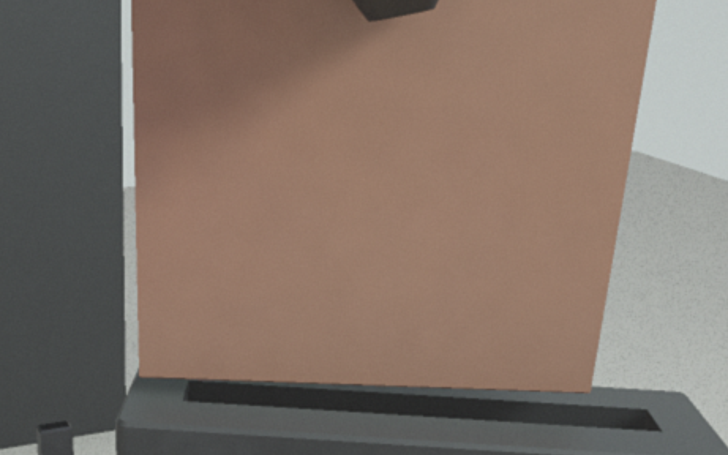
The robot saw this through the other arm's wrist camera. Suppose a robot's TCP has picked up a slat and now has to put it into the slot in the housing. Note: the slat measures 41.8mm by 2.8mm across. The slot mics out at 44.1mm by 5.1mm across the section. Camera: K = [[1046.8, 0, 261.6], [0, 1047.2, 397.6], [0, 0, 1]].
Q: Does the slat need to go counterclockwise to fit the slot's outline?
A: No
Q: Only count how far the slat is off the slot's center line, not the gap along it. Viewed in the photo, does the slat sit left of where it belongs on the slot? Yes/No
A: Yes
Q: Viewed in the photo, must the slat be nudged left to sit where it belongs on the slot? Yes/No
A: No
